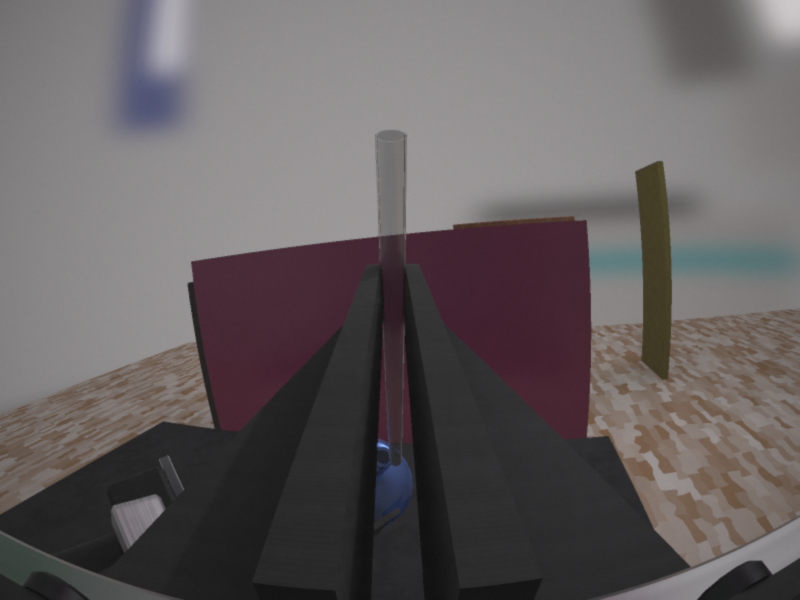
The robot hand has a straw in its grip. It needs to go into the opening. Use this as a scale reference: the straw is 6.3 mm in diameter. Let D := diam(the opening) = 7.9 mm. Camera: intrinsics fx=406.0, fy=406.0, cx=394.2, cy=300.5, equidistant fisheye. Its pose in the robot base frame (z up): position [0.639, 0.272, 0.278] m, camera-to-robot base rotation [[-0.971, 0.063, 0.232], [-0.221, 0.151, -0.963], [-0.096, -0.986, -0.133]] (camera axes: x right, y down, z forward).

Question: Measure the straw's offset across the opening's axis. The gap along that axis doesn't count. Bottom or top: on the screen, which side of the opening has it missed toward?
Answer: bottom
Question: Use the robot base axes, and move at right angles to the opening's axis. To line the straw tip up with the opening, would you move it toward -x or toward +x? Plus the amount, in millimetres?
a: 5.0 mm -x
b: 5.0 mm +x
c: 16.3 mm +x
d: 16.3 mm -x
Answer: b
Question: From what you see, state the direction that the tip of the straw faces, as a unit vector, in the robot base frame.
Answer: [0.21, -0.60, -0.77]
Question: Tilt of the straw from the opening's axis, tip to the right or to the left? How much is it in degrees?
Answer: Right, 17°
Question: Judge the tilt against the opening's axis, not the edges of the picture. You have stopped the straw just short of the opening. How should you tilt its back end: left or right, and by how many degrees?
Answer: Right, 17°
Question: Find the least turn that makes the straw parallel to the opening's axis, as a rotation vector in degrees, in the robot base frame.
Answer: [2, -13, 10]
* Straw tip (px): (395, 460)
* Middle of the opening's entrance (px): (382, 456)
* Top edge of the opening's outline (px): (382, 450)
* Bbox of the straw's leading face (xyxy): [389, 455, 401, 466]
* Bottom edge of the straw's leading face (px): (395, 466)
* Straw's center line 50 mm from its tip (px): (394, 417)
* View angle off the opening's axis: 26°
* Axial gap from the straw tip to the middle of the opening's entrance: 6.3 mm
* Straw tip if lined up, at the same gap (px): (385, 452)
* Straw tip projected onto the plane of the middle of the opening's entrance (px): (392, 464)
